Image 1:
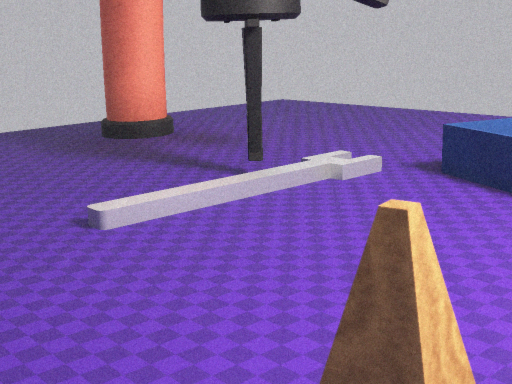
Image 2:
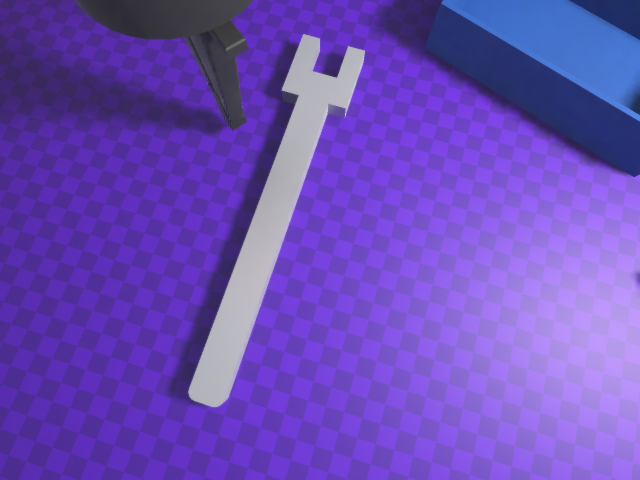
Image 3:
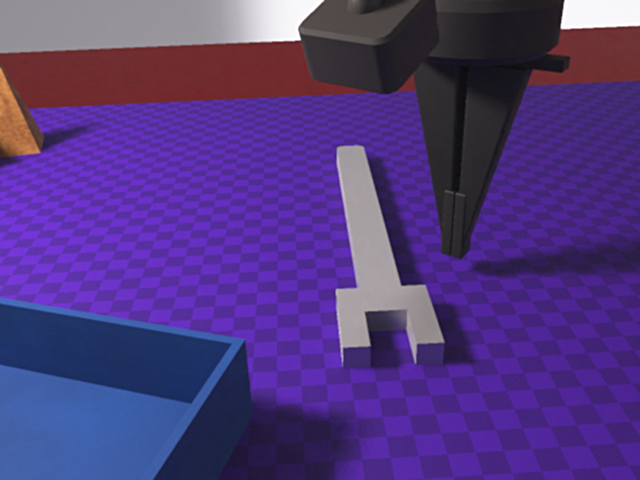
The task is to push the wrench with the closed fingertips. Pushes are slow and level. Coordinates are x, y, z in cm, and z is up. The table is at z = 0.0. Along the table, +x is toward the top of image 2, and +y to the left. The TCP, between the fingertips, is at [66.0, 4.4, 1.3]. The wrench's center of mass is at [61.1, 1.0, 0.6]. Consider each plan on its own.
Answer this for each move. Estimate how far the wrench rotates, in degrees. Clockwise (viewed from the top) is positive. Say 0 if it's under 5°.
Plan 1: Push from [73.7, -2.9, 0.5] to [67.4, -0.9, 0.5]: 0
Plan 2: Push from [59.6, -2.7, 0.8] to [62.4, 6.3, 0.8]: 27
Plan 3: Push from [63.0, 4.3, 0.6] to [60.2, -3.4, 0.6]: 25
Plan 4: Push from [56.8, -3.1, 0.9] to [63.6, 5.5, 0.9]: 30
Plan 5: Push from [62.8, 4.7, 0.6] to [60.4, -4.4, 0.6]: 26
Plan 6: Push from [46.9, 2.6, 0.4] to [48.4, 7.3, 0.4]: 12
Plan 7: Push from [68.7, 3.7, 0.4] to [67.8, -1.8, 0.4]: 14
